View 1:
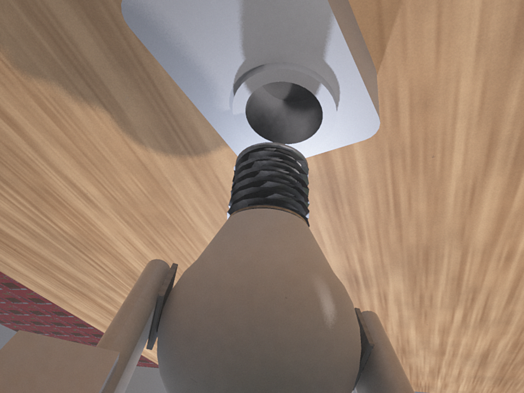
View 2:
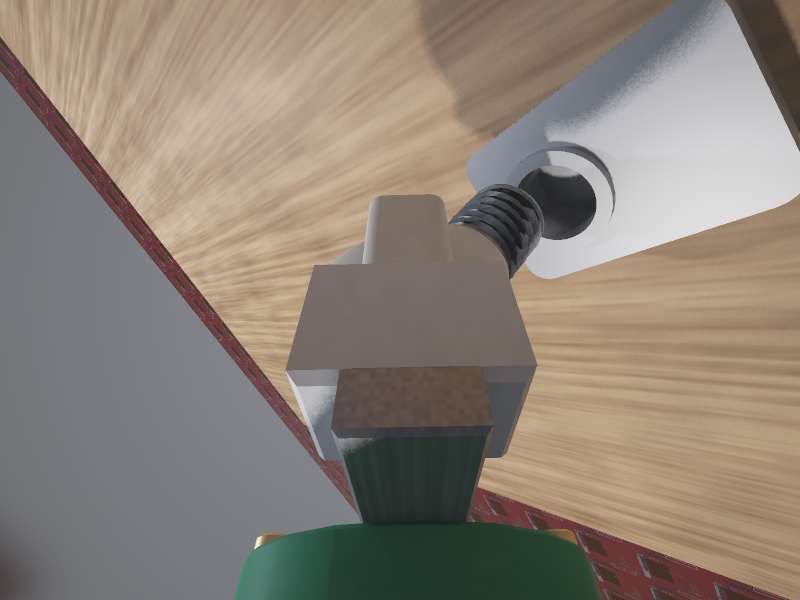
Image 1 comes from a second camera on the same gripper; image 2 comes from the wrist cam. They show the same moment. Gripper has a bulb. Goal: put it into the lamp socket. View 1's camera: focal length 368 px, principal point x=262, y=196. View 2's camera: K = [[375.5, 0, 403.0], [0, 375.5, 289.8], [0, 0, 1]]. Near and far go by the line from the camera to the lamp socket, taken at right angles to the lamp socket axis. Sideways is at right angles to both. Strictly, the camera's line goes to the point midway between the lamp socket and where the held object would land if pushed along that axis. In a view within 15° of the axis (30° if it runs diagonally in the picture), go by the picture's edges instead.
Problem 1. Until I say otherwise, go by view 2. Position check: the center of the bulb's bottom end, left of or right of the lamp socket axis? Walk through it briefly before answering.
Leading end at x=507, y=217, lamp socket at x=553, y=204
Gap along the axis ≈ 15.3 mm
Pushed straight in, it lands at x=524, y=198
Its miss has a component of 26.0 px left
Scale that way ≈ 2.91 px/mm
Offset = 26.0 / 2.91 = 8.9 mm
Final answer: Left
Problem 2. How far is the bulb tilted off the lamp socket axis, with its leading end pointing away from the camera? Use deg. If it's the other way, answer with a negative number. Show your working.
If it were straight, the bulb would be seen about 35° from end-on
It's seen about 41° from end-on
Its back end leans 41 - 35 = 6° away from the camera, so its leading end points towards the camera
Final answer: -6
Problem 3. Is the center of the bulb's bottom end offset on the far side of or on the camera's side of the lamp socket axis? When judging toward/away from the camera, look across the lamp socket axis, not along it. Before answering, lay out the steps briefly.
View 2: leading end at x=507, y=217, lamp socket at x=553, y=204
View 1: leading end at x=271, y=165, lamp socket at x=283, y=115
Let g be the gap along the axis, d the offset away from view 2's camera, and s the offset to the right in view 2
s ≈ -8.9 mm
In view 2 it looks 10.8 mm out along the axis: 0.5 g + 0.87 d + 0.06 s = 10.8
In view 1 it looks -0.9 mm across the axis (right is positive): 0.86 d + 0.51 s = -0.9
Solving: g = 15.3 mm, d = 4.2 mm
Final answer: Far side
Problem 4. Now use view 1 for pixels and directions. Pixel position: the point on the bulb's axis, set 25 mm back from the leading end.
x=267, y=228
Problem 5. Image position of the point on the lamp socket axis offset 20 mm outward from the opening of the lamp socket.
x=276, y=155
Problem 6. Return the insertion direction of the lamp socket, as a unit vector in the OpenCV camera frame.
[0.15, -0.77, 0.61]
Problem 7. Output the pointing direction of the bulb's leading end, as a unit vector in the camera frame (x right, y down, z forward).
[0.07, -0.82, 0.57]
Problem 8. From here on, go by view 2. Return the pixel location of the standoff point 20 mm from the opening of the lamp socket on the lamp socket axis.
x=532, y=232
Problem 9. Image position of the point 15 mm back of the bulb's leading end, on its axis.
x=485, y=243
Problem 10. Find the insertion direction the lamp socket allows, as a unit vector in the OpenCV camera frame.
[0.56, -0.57, 0.60]
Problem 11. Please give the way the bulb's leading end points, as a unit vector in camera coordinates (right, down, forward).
[0.59, -0.62, 0.52]
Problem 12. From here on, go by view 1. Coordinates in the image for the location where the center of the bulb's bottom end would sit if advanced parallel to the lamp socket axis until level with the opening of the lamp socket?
x=277, y=135
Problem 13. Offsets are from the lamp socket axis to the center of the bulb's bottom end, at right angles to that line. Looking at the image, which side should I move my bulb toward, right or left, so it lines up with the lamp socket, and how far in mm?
Right, 0.8 mm
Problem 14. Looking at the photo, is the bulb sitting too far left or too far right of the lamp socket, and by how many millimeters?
Too far left, 0.8 mm
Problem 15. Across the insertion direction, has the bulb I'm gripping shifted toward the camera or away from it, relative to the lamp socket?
It has shifted away from the camera.
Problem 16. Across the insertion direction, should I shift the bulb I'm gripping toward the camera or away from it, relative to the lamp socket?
I should shift it toward the camera.
